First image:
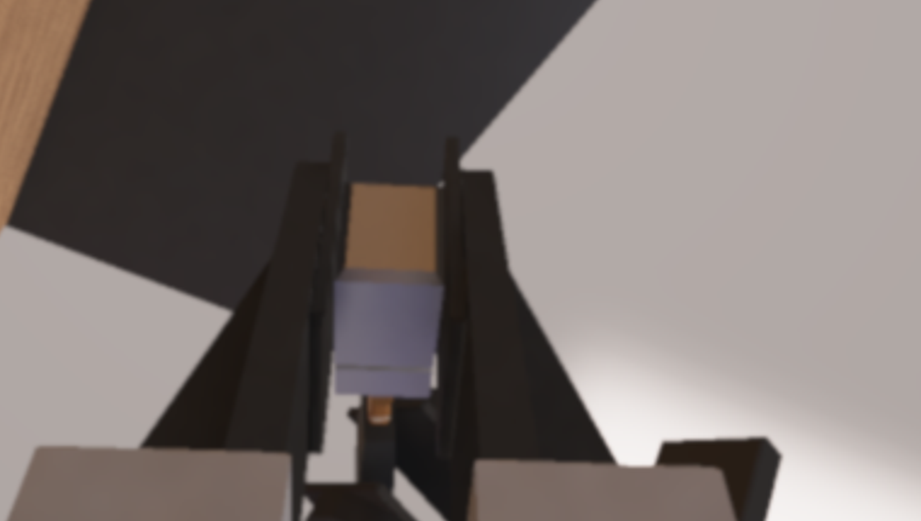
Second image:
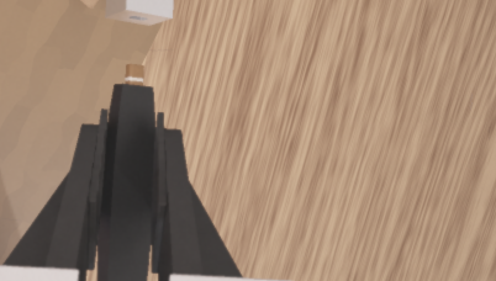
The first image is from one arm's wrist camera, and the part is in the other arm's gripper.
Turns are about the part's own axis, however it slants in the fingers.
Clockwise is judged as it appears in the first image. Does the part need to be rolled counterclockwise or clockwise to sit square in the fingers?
clockwise
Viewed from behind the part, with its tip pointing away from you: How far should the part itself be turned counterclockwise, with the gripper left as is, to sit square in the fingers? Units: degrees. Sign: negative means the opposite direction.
32
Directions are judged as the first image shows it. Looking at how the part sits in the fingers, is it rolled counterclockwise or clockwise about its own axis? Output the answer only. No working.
counterclockwise
